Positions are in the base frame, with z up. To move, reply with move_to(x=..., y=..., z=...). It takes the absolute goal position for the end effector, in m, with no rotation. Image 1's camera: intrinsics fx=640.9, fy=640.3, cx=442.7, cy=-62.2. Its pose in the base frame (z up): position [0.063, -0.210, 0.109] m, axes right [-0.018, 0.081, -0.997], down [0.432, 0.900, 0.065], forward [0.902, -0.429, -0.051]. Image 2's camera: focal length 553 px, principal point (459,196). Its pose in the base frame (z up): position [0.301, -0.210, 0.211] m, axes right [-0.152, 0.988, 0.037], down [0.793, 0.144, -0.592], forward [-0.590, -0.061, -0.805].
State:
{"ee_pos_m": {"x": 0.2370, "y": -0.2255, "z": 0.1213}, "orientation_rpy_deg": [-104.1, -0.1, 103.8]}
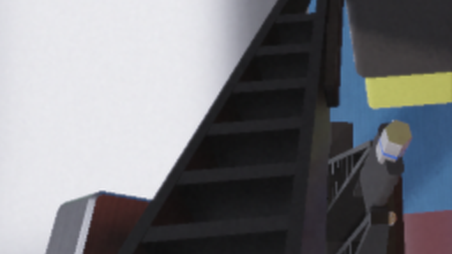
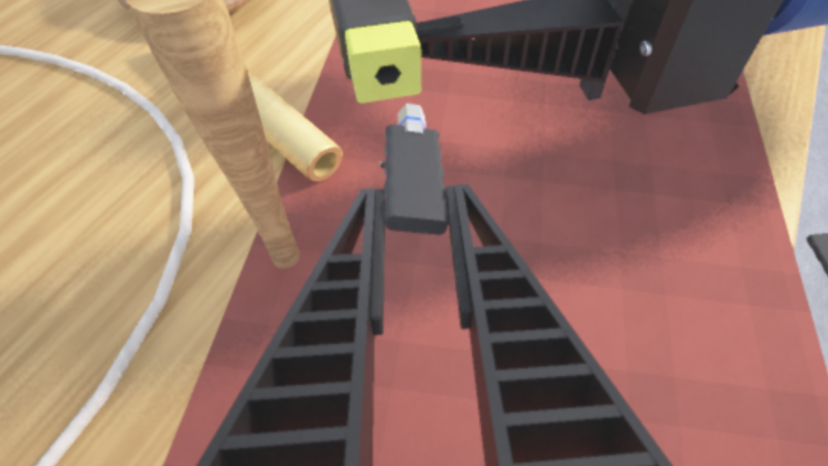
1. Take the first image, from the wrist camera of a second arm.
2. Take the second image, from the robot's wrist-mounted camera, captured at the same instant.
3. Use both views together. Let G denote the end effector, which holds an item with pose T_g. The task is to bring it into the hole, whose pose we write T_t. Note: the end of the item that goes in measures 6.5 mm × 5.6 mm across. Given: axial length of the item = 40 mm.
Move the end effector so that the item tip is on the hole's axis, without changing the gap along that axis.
move_to(x=0.2379, y=-0.2274, z=0.1179)
